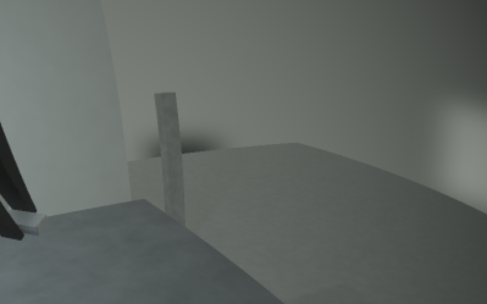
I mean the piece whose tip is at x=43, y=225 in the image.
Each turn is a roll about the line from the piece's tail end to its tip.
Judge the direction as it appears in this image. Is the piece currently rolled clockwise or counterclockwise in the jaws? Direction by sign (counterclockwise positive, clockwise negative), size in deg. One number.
-19.7

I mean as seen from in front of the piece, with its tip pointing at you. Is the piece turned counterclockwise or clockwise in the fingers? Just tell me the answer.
Clockwise
